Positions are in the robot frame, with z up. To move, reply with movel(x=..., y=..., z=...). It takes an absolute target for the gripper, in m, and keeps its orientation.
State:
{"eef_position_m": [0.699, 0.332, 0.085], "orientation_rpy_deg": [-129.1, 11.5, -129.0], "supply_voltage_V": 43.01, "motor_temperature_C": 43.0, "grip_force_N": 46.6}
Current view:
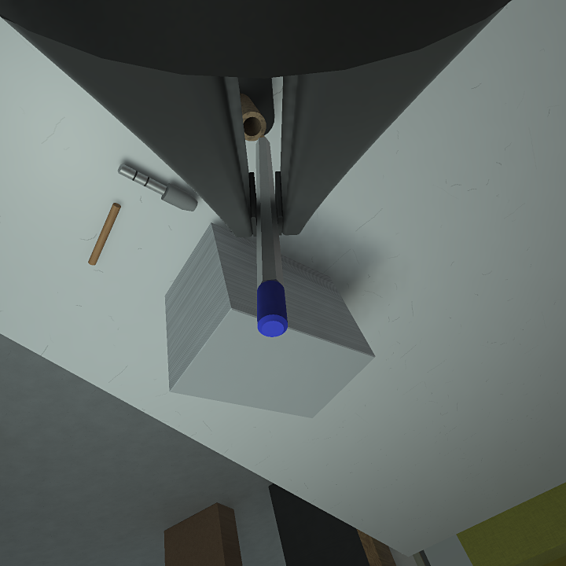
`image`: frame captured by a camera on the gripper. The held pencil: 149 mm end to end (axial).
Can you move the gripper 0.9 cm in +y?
movel(x=0.699, y=0.341, z=0.085)
